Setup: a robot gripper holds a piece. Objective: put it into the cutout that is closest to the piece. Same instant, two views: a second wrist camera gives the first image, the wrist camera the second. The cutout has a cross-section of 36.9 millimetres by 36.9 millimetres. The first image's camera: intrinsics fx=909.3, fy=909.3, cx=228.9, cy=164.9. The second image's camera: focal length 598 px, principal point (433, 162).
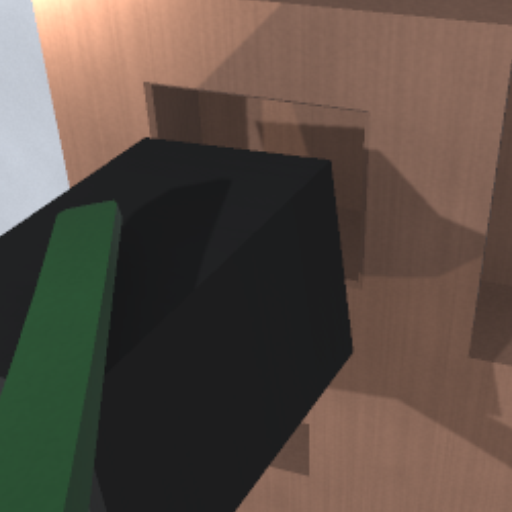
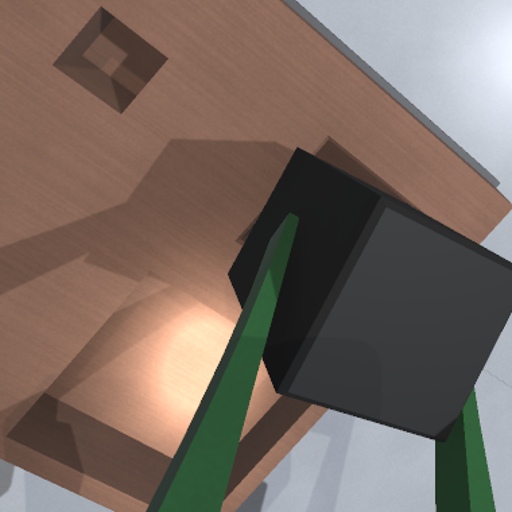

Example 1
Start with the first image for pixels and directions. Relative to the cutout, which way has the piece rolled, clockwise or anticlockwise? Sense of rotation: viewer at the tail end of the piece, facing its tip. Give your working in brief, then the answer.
Across its tip, its midline runs from (236, 151) to (264, 320)
Matched to the cutout, that would run from (251, 154) to (250, 315)
So it's rolled about 10° anticlockwise
Final answer: Anticlockwise

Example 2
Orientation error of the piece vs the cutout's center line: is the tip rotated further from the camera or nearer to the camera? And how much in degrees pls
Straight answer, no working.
Further, 1°

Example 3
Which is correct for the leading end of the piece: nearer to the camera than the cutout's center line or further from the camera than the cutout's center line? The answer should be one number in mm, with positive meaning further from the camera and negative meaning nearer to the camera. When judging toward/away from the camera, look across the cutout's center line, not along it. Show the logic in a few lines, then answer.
The first image: tip at (251, 239), cutout at (256, 189)
The second image: tip at (322, 236), cutout at (336, 229)
Let g be the gap along the axis, d the offset away from the first image's camera, and s the offset to the right in the first image
s ≈ 2.9 mm
In the first image it looks 8.1 mm out along the axis: 0.66 g + 0.75 d - 0.01 s = 8.1
In the second image it looks 1.1 mm out along the axis: 0.38 g - 0.87 d + 0.31 s = 1.1
Solving: g = 8.4 mm, d = 3.4 mm
Final answer: 3.4

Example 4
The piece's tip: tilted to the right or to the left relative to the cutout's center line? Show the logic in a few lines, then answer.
Tip at (251, 239)
30 mm back along its center line: (146, 339)
If it were straight, that would be at (189, 369)
The difference has a component of 52.0 px to the left
At about 6.8 px/mm, that's 52.0 / 6.8 = 7.6 mm
Its tail end leans asin(7.6 / 30) = 15° that way, so its tip points to the right
Final answer: Right
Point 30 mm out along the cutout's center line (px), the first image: (198, 307)
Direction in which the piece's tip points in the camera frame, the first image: [0.53, -0.43, 0.73]
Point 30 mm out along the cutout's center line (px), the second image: (343, 277)
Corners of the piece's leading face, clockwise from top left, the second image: (297, 152), (402, 206), (345, 313), (233, 269)
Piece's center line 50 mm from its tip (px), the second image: (393, 306)
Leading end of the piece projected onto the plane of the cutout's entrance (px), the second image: (321, 224)
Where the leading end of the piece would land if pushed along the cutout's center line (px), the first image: (265, 209)

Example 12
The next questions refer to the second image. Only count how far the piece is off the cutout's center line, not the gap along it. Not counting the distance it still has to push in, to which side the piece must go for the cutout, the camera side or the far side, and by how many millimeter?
To the far side, 2.2 mm.

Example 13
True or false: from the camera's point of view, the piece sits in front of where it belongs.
True

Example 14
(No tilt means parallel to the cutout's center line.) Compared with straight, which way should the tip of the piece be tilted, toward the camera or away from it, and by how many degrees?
Toward the camera, 4°
